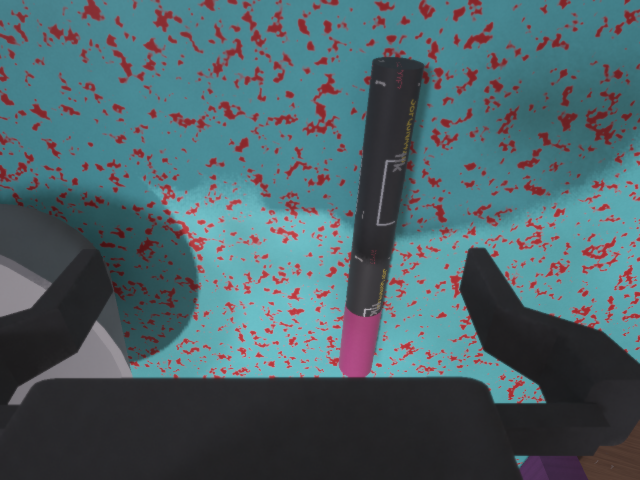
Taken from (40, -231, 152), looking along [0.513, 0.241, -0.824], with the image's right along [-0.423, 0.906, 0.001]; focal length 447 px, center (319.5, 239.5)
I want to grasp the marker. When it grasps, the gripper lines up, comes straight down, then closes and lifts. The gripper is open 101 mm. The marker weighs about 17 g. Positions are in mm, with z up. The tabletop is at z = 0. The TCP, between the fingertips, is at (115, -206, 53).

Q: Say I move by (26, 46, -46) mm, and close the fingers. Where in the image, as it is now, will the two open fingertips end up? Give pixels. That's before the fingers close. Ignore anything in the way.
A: (250, 283) and (488, 282)

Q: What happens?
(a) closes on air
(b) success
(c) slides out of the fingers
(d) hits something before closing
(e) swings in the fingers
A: b

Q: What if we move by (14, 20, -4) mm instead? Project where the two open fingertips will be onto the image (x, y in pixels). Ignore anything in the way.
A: (167, 315) and (486, 314)

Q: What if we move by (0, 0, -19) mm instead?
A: (129, 234) and (447, 233)

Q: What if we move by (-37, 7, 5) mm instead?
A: (157, 181) and (585, 180)

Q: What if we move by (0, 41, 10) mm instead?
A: (239, 341) and (591, 339)
